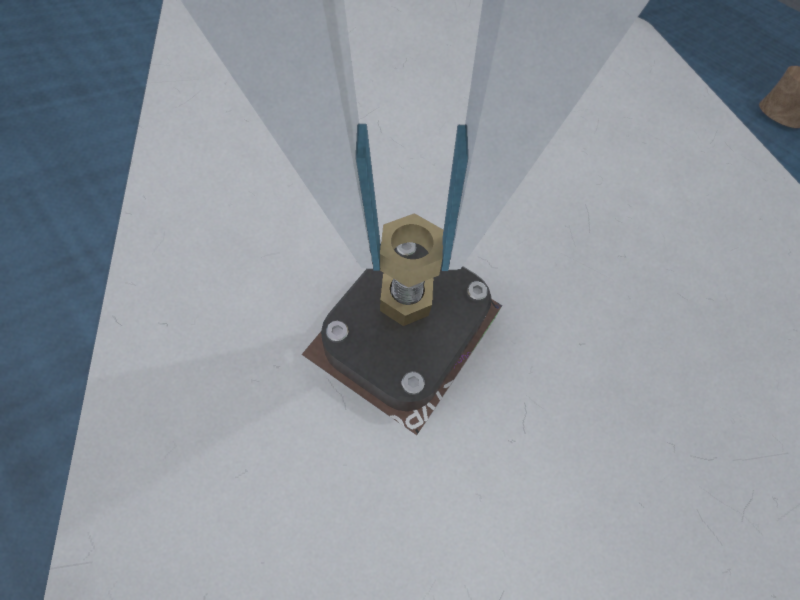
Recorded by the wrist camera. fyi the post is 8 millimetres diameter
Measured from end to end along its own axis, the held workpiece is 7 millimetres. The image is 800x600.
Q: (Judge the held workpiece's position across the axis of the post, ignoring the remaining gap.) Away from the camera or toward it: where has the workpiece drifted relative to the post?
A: Toward it
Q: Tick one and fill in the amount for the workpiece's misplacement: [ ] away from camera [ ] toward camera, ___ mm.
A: Toward camera, 1.3 mm
